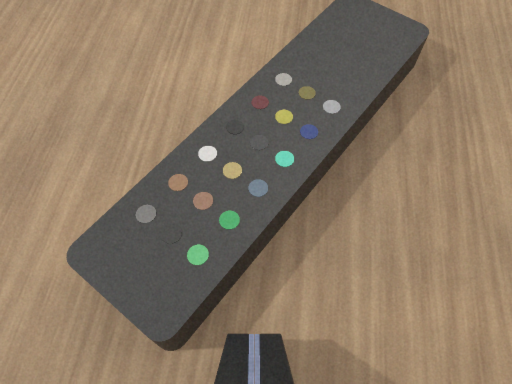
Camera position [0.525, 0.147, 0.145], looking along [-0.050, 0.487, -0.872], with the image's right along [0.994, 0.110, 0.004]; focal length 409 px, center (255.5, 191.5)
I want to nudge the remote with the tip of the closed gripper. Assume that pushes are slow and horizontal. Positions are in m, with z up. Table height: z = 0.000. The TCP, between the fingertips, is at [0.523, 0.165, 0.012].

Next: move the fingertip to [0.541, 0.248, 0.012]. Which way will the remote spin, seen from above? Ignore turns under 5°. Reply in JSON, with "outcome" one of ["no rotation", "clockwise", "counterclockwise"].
{"outcome": "no rotation"}
